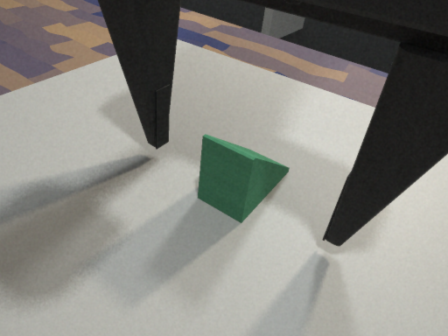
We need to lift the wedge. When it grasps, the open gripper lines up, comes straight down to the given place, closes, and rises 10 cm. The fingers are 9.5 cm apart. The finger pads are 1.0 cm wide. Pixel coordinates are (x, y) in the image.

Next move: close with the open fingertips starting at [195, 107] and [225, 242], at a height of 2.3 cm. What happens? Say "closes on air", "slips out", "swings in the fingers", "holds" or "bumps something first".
slips out
